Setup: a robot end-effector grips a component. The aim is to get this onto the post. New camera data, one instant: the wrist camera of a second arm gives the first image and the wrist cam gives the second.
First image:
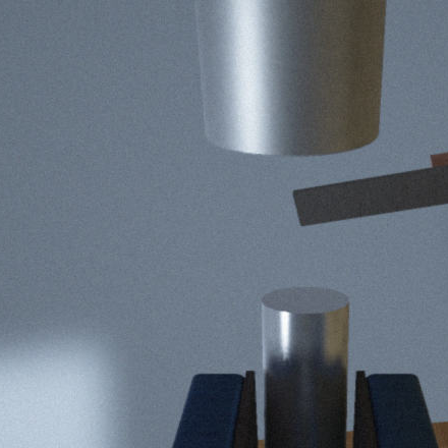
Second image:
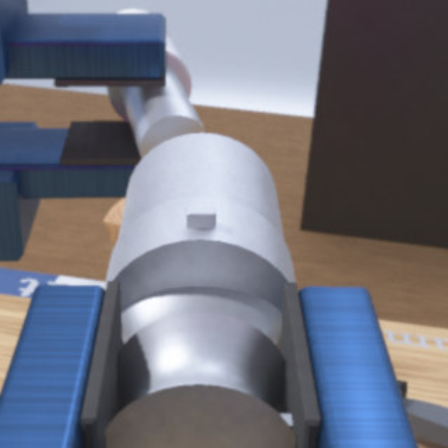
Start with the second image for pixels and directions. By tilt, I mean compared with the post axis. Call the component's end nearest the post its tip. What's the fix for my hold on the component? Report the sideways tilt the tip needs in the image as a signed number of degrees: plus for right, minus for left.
-11°

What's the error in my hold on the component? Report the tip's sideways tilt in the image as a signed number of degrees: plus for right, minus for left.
11°

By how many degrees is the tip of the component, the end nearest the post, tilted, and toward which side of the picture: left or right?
11° to the right

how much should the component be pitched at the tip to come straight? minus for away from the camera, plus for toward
+4°

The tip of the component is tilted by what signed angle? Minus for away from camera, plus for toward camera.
-4°

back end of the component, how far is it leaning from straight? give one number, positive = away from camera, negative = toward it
-4°

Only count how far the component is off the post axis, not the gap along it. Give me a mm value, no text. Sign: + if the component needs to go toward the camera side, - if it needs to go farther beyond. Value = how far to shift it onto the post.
-1.6

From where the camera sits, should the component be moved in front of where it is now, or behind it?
behind

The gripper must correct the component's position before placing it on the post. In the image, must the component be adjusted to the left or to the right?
To the left
